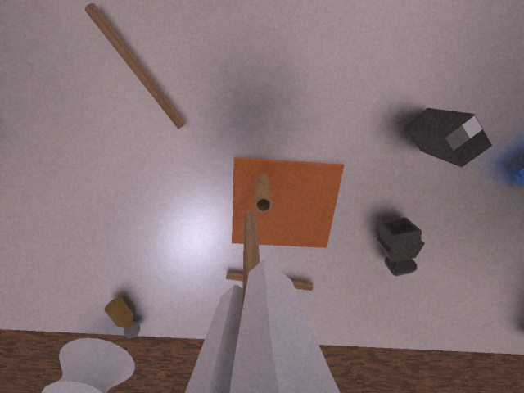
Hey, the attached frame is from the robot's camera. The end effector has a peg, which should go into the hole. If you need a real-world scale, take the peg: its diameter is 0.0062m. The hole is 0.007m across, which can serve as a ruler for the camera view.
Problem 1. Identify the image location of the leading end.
(250, 215)
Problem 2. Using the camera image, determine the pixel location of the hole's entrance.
(263, 204)
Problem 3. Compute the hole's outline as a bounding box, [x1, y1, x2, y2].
[256, 199, 269, 210]
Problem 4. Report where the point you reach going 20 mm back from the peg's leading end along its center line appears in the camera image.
(250, 235)
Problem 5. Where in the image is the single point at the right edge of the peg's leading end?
(256, 215)
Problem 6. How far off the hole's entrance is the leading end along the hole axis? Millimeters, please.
8 mm
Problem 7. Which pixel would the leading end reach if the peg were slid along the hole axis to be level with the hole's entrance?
(250, 209)
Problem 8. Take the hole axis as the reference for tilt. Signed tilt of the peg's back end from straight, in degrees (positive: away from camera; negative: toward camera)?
-2.6°
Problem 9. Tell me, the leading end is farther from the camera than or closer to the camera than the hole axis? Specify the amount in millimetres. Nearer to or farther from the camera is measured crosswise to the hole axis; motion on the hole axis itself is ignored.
2 mm farther
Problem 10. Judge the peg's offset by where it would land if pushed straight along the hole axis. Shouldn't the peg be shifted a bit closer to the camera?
Yes
